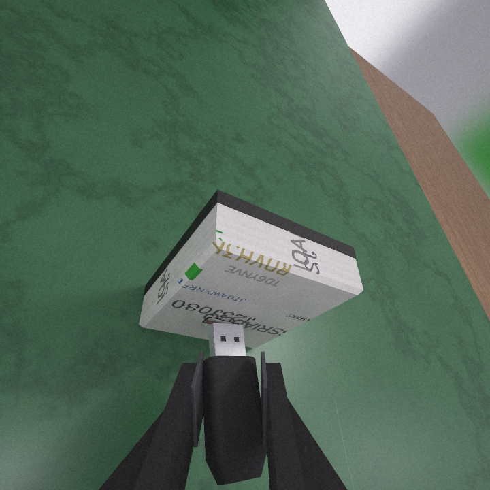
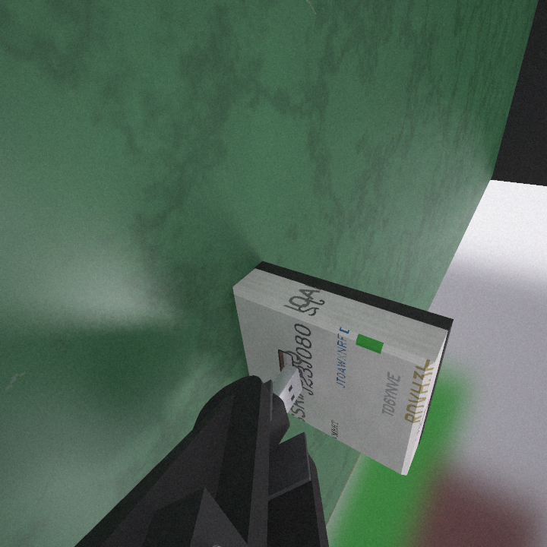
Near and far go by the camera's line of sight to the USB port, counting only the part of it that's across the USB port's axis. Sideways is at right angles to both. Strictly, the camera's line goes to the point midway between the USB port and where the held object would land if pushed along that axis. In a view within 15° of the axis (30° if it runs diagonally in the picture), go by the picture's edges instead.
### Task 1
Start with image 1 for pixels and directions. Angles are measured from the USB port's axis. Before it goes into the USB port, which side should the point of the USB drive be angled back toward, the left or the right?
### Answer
It should be angled back toward the right.

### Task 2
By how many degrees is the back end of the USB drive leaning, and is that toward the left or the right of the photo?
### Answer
6°, toward the right.

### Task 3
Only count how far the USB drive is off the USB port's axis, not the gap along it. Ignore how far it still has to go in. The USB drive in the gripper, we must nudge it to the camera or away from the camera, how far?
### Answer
Away from the camera, 5 mm.

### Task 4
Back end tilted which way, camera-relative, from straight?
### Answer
Away from the camera.

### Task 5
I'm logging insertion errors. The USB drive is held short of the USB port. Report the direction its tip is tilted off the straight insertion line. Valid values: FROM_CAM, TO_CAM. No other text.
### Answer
TO_CAM

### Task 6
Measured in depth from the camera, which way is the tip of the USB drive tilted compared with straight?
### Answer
Toward the camera

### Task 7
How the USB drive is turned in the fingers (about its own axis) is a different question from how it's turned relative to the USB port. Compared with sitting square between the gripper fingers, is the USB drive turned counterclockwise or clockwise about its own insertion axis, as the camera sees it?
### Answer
Clockwise

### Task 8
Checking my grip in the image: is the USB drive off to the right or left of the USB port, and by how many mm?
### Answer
Right, 2 mm
